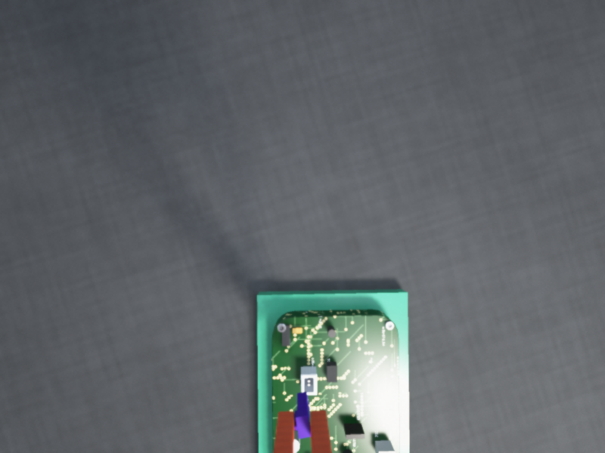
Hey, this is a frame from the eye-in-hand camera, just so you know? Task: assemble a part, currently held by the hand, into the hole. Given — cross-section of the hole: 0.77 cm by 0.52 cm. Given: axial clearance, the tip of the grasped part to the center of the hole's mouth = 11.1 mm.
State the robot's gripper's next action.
Twist the part 9.0 degrees clockwise, as seen from its tail end. Shift the part 3.1 mm right and 1.5 mm away from the camera. Then guide it straight in.
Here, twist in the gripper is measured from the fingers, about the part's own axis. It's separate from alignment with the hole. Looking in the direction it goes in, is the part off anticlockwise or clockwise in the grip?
anticlockwise
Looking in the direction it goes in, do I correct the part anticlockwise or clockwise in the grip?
clockwise
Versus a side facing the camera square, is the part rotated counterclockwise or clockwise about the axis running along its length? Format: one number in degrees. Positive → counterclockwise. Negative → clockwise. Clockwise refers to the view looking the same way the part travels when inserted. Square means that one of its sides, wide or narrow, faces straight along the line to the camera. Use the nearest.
+8.7
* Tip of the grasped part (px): (303, 399)
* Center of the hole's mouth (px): (309, 385)
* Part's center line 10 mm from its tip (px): (303, 417)
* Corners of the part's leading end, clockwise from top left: (297, 392), (306, 390), (309, 405), (299, 407)
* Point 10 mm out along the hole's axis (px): (309, 400)
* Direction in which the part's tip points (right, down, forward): [-0.03, 0.00, 1.00]
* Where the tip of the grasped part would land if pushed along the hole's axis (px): (302, 382)
